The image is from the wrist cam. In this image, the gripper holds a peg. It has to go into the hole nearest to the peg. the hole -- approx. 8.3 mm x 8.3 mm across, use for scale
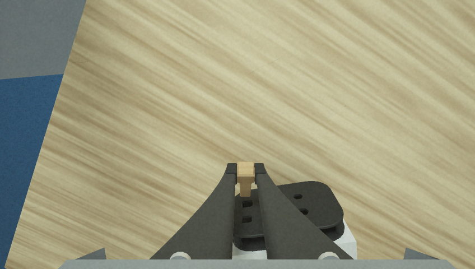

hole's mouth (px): (247, 203)
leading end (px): (245, 191)
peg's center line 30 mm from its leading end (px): (245, 168)
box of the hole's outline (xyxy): [241, 199, 252, 207]
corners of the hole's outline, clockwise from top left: (241, 201), (252, 199), (252, 206), (241, 207)
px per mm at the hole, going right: 1.3
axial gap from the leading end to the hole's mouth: 12.1 mm
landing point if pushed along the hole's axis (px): (248, 205)
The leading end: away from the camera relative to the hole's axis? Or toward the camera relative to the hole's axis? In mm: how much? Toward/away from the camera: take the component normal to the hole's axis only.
toward, 2.8 mm
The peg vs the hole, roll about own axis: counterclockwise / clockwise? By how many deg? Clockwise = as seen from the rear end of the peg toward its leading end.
Hard to tell from this view: probably between 6° clockwise and 32° counterclockwise. I'd look again from closer, or from another side.
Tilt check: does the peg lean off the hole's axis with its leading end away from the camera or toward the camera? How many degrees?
away, 31°
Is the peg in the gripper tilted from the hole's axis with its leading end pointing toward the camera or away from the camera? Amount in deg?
away, 31°
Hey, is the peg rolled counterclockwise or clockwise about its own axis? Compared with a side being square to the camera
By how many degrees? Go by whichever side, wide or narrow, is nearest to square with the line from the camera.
Unclear from this view: probably between 15° clockwise and 24° counterclockwise. I'd look again from closer, or from another side.
